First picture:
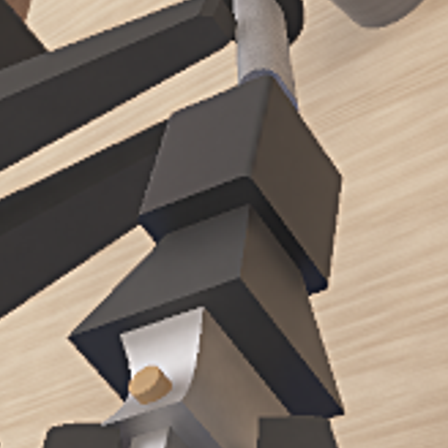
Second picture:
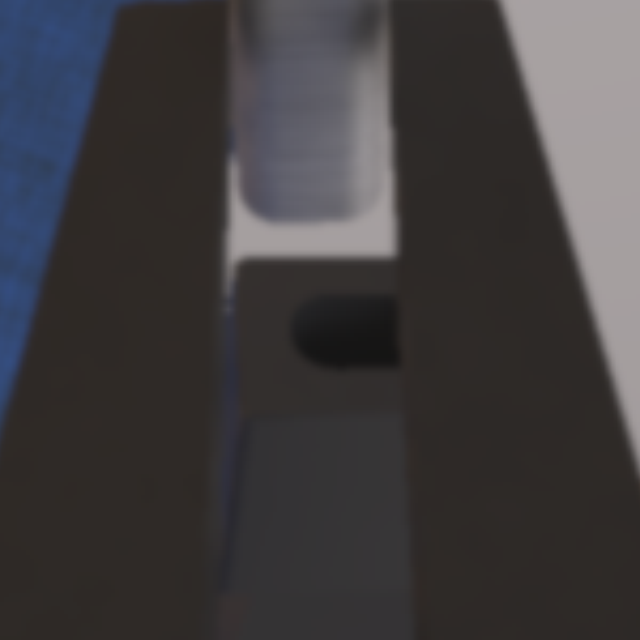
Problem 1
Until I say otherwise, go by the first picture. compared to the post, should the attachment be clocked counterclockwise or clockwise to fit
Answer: counterclockwise
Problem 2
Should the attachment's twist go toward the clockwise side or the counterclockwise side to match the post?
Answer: counterclockwise
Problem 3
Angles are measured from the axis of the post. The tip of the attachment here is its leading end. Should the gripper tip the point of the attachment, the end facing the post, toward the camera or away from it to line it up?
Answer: Away from it
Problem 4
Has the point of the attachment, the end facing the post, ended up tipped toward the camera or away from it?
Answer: Toward the camera
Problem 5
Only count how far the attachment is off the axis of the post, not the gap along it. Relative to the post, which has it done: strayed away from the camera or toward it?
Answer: toward
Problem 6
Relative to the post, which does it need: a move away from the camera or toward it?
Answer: away
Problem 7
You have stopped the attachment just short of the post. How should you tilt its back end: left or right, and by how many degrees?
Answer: Right, 11°
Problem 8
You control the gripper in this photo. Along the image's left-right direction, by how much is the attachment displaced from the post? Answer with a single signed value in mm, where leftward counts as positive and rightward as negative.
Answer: +2.1 mm
